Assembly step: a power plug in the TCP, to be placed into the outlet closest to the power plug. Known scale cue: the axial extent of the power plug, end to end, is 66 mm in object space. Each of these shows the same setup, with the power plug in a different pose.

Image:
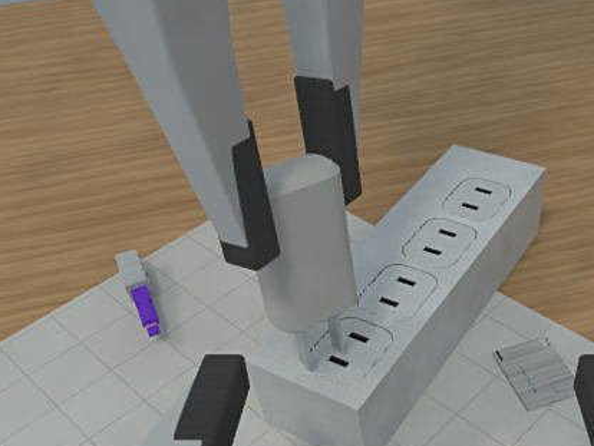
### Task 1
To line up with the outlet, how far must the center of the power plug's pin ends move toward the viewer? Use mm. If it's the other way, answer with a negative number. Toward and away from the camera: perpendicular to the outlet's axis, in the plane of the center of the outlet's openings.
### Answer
-3
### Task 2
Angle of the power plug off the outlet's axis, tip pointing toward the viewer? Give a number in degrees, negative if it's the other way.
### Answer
+9

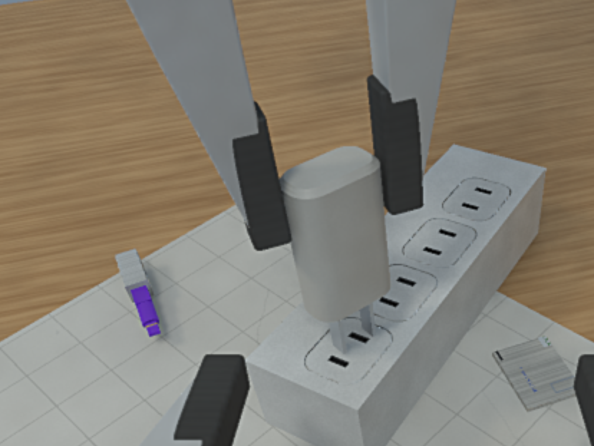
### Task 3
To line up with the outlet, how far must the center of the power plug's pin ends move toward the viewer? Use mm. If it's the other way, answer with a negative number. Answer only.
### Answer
+3
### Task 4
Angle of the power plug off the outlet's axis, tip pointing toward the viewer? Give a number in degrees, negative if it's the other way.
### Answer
+3

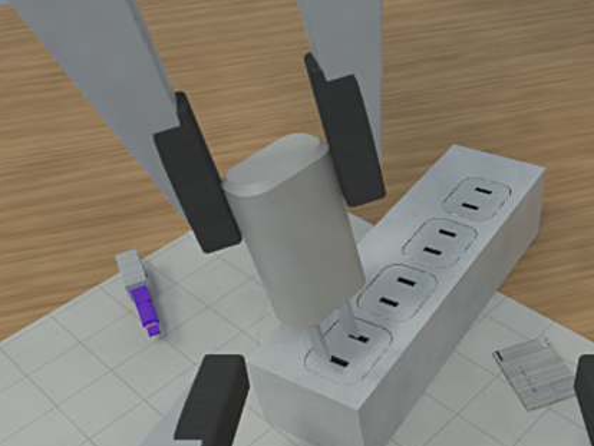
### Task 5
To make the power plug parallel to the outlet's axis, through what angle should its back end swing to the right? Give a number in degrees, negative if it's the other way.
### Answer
+7
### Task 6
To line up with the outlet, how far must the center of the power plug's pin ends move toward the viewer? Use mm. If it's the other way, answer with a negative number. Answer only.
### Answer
-9
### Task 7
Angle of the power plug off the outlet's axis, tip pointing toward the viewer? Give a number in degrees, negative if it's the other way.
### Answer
+5

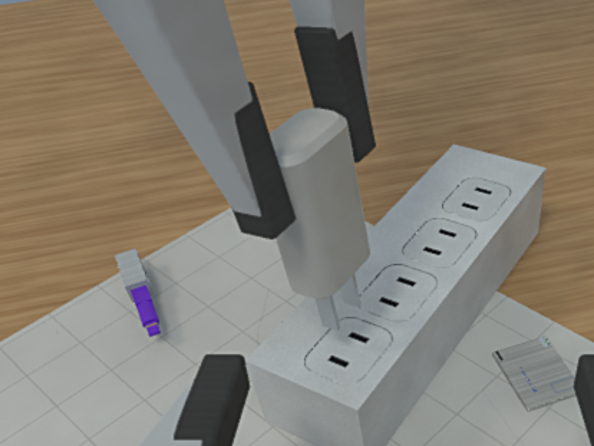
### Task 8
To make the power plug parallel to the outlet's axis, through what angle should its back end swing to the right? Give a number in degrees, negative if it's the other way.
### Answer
+3
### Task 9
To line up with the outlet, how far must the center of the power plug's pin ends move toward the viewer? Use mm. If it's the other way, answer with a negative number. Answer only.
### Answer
+5
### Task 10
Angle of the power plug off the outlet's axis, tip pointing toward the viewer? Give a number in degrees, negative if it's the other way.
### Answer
+2

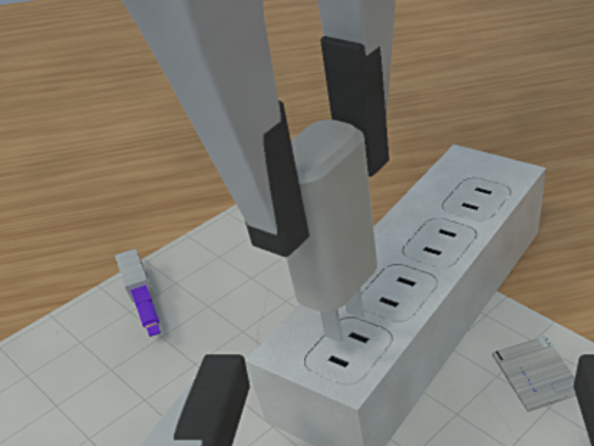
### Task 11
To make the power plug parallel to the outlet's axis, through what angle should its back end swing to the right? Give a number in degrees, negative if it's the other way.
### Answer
0
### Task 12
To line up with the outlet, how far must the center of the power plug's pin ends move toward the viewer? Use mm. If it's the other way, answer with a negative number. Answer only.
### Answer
0
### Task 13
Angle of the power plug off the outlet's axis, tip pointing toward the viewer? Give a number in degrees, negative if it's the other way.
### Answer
0

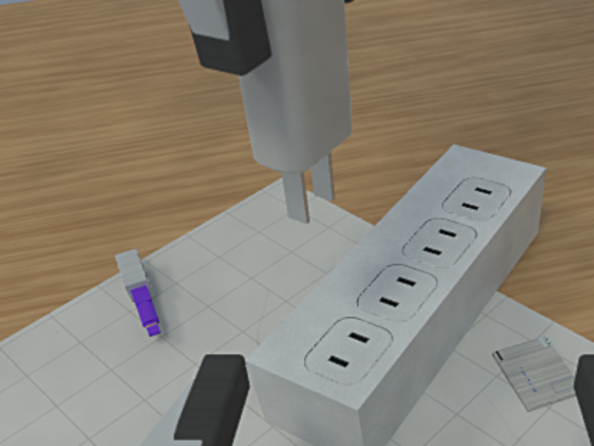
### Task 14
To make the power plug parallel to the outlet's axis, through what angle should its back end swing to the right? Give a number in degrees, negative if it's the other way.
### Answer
-3
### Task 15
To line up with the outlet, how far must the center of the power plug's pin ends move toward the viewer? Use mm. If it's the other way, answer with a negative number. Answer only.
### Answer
+3
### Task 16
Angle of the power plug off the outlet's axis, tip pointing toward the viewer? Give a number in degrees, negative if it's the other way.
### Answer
0

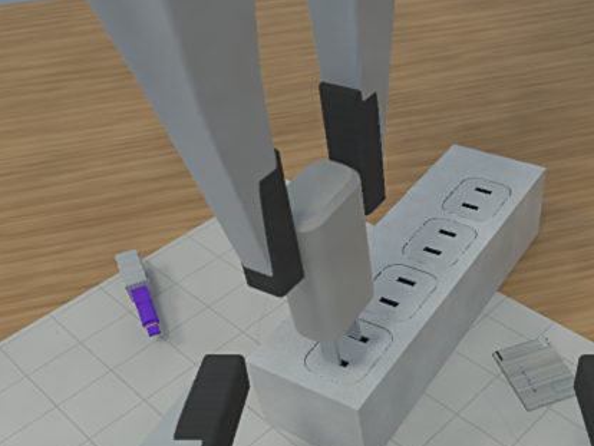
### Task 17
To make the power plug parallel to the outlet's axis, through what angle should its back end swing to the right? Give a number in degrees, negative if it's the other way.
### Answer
+1
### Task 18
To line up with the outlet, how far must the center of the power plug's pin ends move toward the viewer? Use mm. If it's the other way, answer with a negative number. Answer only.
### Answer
-1
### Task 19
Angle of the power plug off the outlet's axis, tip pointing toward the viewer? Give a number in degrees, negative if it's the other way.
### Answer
-4

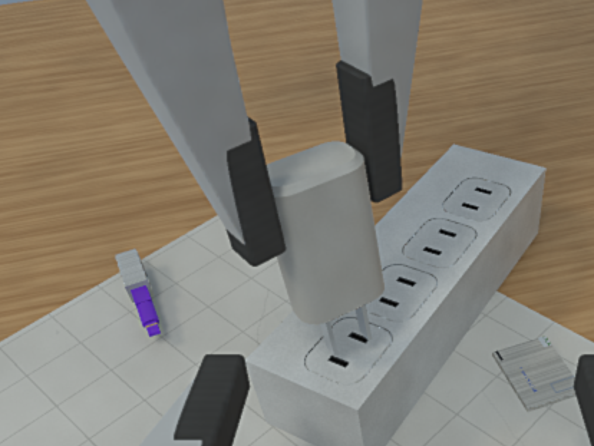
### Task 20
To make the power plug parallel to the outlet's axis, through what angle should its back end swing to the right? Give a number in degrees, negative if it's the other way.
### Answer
+3
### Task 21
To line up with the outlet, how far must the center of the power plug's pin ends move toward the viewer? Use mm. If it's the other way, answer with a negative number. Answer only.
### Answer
-4
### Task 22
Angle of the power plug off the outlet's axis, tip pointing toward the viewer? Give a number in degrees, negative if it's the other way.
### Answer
+3
